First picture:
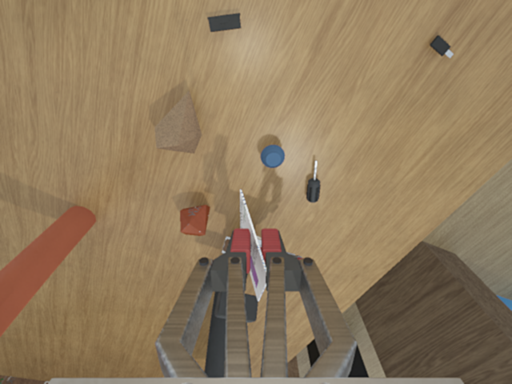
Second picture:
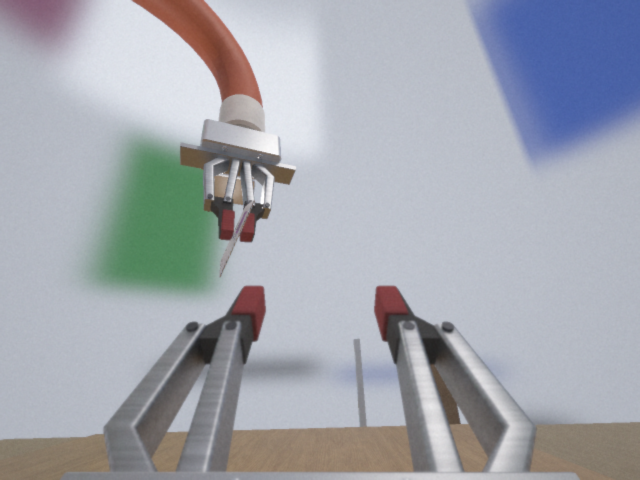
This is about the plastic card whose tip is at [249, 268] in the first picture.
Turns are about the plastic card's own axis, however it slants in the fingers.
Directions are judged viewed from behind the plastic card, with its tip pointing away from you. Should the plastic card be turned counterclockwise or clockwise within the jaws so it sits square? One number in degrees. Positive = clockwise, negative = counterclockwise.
17

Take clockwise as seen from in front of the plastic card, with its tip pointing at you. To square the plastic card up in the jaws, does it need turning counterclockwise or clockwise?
Counterclockwise

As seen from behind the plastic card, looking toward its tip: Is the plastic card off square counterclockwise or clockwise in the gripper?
Counterclockwise

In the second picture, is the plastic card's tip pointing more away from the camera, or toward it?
Toward
